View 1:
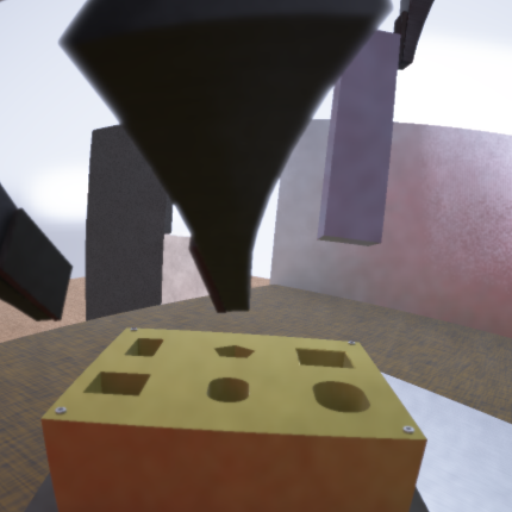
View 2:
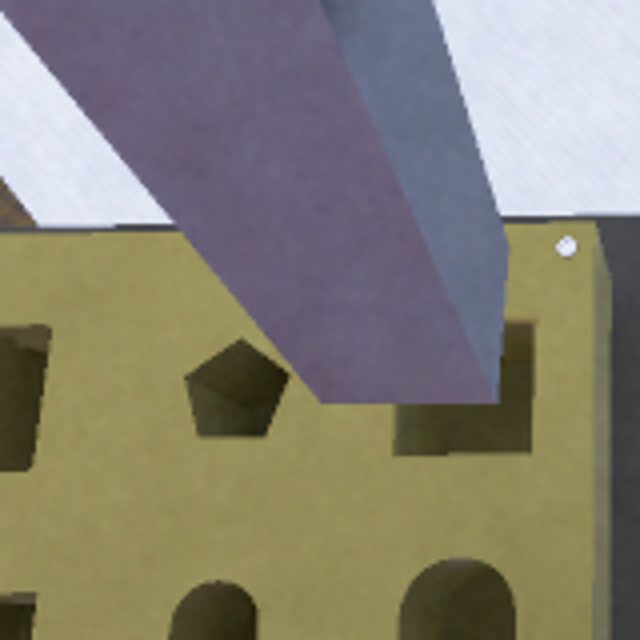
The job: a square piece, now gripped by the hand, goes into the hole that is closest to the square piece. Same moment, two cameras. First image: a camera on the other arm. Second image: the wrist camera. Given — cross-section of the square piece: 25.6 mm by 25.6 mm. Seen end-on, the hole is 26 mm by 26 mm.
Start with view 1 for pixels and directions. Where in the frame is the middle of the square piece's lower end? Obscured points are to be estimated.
(347, 241)

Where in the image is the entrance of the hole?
(324, 357)

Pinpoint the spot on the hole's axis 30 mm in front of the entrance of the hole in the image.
(331, 298)

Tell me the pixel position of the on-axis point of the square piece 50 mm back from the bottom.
(358, 139)

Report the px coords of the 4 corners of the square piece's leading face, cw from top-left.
(316, 239), (323, 235), (381, 243), (368, 246)

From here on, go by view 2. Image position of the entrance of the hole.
(465, 387)

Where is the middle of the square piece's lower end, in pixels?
(418, 322)

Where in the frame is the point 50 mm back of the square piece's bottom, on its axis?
(332, 157)

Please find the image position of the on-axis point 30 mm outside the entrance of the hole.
(433, 352)

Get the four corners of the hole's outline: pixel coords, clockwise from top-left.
(402, 323), (534, 320), (531, 452), (395, 455)

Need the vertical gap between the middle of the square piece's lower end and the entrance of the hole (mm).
58.2 mm

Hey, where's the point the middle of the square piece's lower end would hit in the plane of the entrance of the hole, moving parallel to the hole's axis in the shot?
(484, 397)

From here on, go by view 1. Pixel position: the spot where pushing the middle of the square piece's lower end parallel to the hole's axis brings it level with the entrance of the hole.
(332, 359)

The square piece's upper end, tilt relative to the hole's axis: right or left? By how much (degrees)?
left, 0.8°

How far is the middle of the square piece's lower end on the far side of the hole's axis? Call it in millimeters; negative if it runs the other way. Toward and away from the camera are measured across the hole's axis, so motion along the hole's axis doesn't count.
-1.3

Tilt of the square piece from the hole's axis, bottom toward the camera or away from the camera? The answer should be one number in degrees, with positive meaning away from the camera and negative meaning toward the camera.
-8.1

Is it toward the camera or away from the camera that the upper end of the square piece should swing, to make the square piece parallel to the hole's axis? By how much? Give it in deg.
toward, 8.1°

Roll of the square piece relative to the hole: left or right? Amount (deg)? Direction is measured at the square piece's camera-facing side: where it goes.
left, 1.4°
